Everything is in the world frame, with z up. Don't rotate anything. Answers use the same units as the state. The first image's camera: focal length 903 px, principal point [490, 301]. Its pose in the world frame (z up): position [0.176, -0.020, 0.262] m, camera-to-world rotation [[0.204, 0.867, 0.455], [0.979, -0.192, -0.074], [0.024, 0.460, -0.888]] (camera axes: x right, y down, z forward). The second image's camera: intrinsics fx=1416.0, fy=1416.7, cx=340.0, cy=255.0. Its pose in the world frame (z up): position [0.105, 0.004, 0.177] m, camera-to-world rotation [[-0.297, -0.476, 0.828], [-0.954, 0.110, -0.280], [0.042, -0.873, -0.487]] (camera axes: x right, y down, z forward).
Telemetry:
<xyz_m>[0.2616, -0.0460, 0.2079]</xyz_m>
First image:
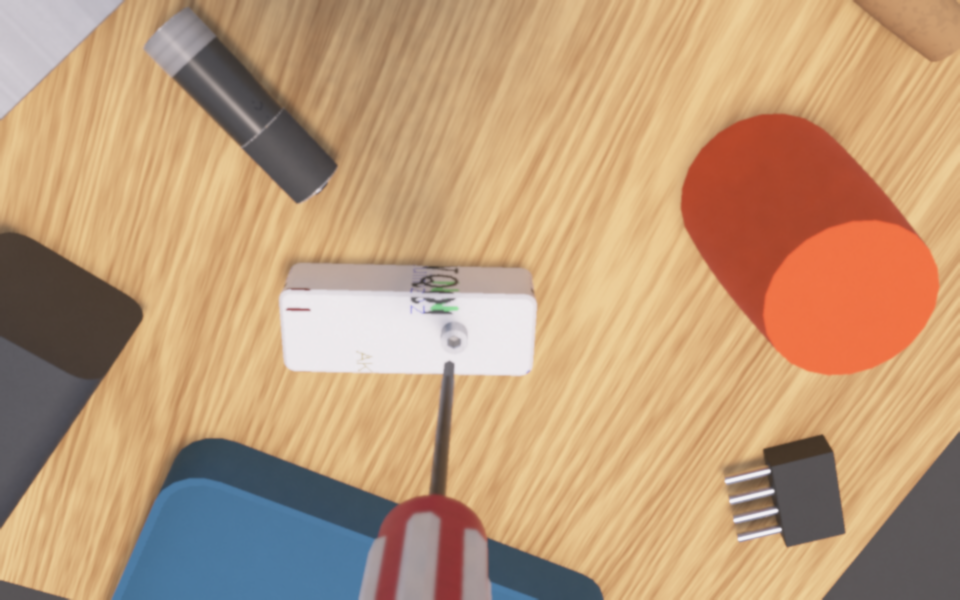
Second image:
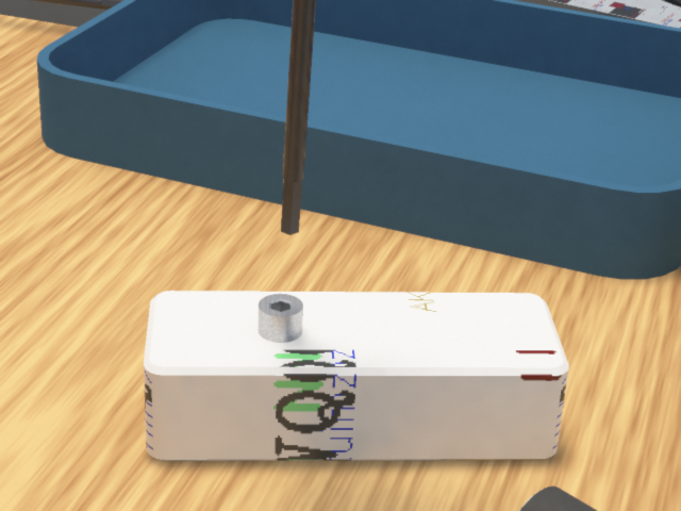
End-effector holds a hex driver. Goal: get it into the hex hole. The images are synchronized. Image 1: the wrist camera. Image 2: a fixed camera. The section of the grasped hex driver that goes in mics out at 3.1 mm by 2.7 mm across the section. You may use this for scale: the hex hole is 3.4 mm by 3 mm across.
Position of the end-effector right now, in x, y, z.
[0.2616, -0.0460, 0.2079]

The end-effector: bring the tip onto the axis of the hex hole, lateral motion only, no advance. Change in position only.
[0.0020, 0.0005, 0.0000]
